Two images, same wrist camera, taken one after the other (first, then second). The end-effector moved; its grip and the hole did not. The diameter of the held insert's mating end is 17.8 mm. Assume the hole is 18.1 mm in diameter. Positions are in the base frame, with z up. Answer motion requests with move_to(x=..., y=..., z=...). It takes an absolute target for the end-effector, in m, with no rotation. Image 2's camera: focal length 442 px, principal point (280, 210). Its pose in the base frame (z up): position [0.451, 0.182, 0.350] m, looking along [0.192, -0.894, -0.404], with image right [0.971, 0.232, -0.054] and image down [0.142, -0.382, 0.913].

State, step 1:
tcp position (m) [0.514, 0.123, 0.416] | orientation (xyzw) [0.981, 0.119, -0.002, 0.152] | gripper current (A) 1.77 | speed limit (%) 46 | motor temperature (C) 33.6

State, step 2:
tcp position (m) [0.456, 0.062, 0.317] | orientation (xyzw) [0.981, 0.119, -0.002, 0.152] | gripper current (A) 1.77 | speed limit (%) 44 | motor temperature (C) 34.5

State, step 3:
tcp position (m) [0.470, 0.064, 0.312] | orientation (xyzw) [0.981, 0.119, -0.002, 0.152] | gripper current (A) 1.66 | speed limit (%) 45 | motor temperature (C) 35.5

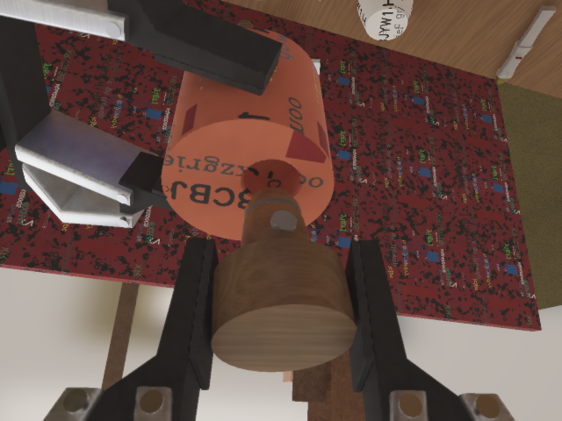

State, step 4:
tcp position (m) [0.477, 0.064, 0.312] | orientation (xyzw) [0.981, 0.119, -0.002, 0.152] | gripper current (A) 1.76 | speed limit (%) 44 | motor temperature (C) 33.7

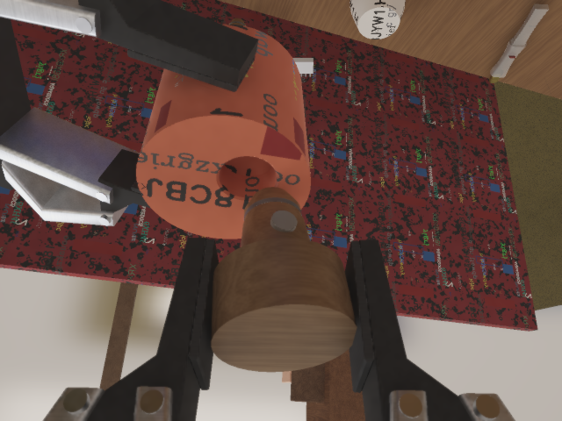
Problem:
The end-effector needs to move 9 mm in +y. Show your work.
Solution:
Now at [0.477, 0.064, 0.312]
Move by [0.000, 0.009, 0.000]
x: 0.477 + 0.000 = 0.477
y: 0.064 + 0.009 = 0.073
z: 0.312 + 0.000 = 0.312
=> move_to(x=0.477, y=0.073, z=0.312)
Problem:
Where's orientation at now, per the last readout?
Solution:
[0.981, 0.119, -0.002, 0.152]
